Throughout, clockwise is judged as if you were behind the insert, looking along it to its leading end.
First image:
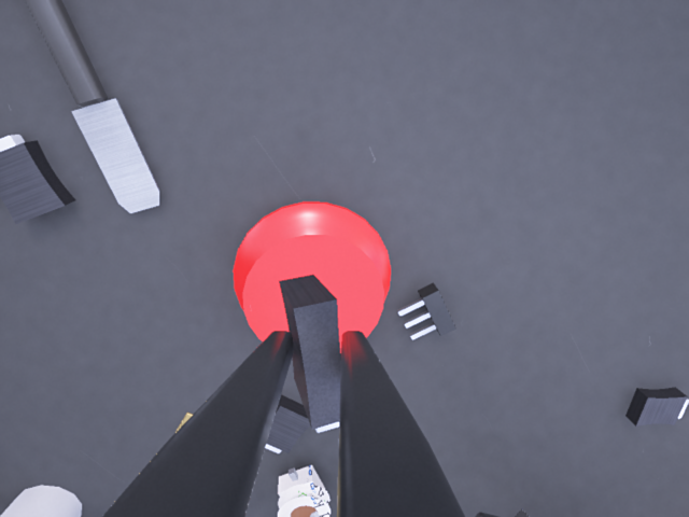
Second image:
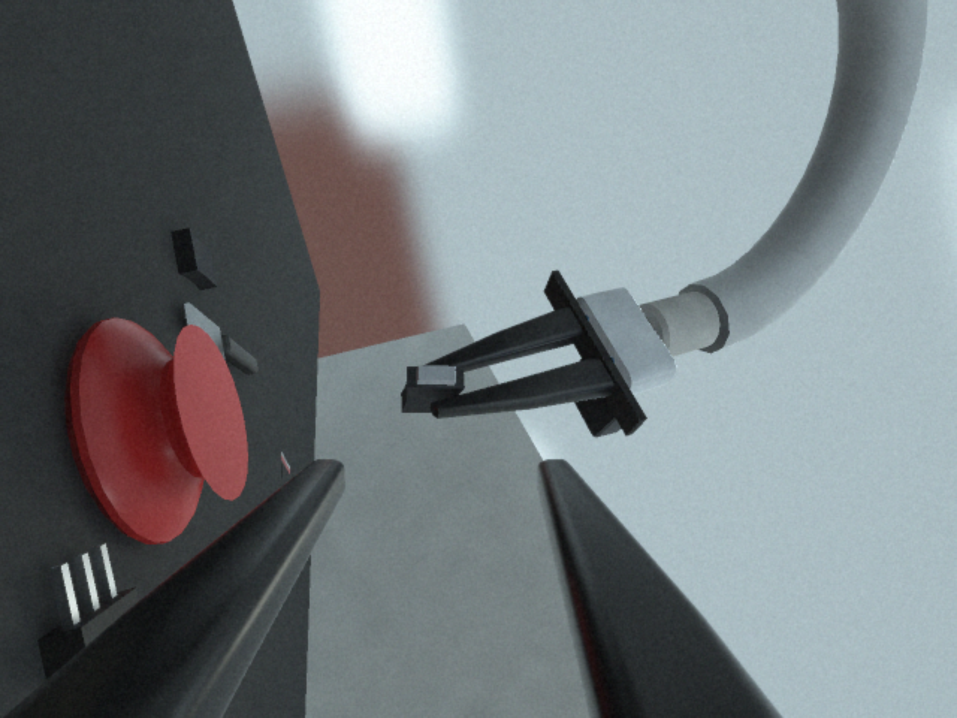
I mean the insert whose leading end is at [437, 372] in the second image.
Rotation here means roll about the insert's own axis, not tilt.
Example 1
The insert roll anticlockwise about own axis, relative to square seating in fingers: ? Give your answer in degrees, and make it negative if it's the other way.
17

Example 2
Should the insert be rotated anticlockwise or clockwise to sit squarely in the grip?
Clockwise
